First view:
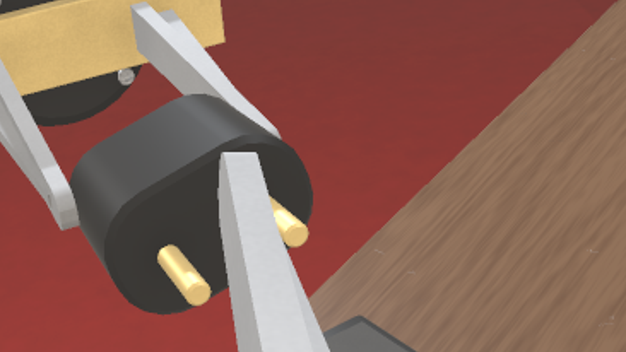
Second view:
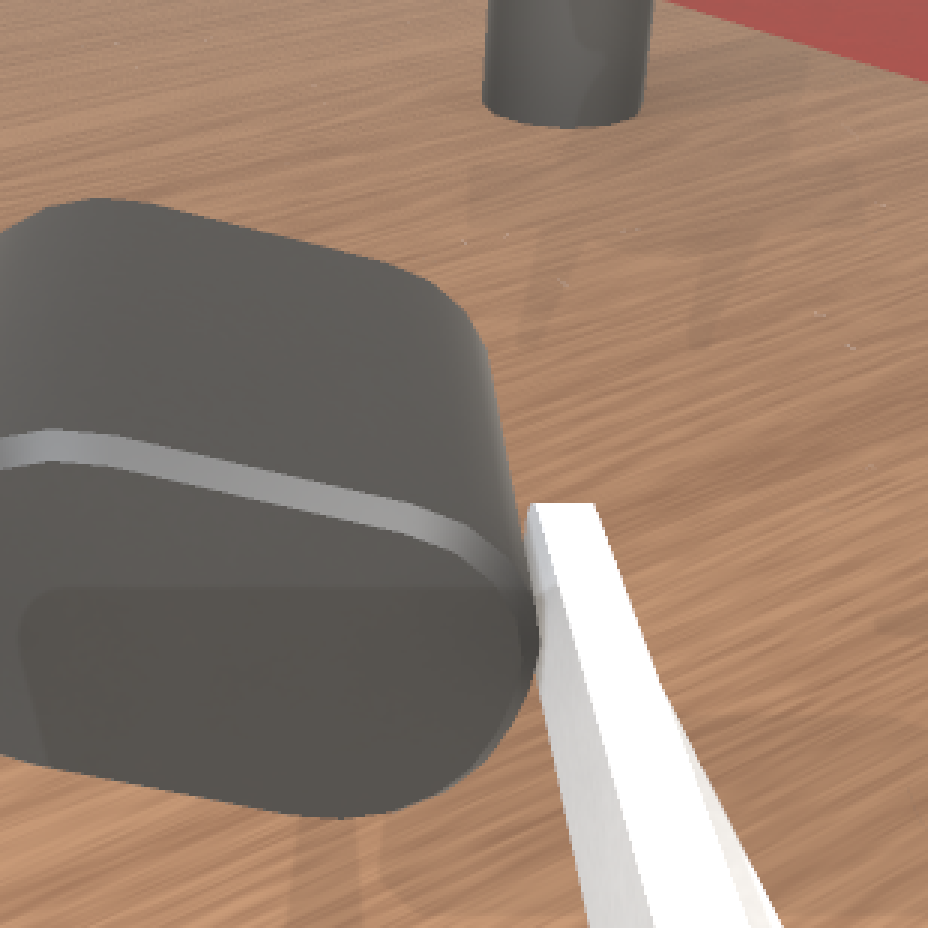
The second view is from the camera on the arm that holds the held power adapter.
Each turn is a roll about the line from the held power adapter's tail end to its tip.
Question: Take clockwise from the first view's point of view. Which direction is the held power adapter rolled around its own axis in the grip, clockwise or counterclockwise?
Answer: counterclockwise
